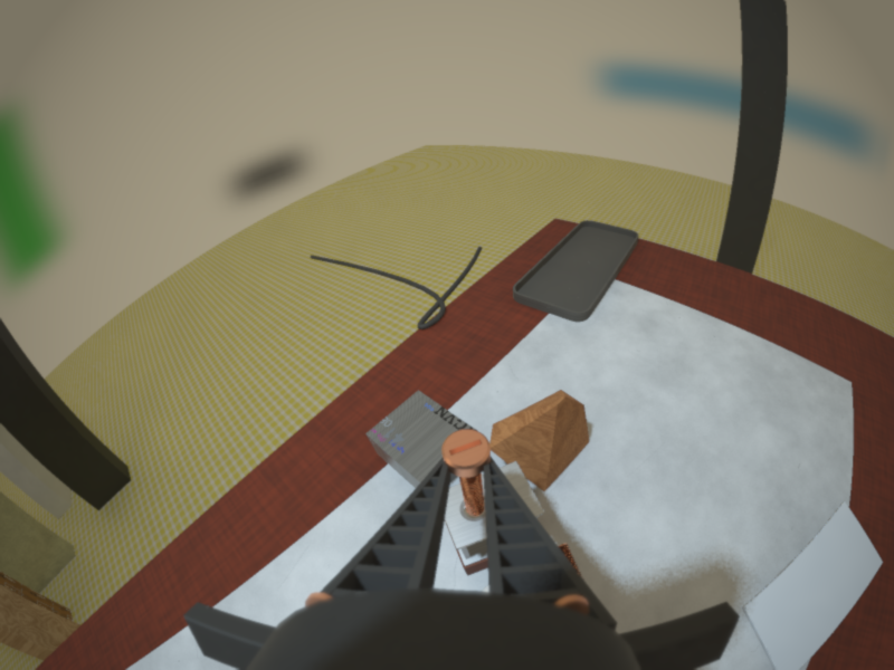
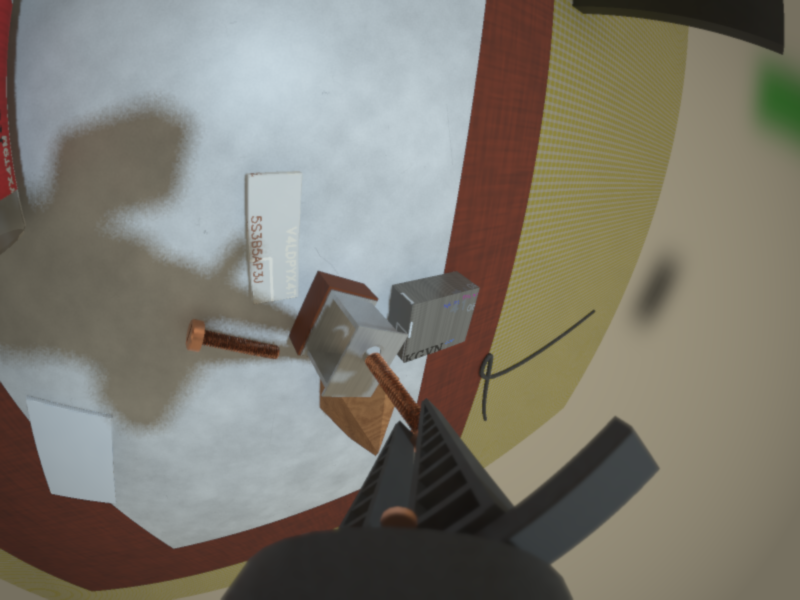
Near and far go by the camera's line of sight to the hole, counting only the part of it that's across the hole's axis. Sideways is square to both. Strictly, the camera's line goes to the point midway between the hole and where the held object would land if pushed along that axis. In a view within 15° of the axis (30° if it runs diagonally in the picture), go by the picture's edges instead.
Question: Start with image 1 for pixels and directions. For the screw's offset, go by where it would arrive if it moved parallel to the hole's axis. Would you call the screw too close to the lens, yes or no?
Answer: Yes
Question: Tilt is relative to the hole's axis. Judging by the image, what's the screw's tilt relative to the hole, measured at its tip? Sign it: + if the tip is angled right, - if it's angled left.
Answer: -2°
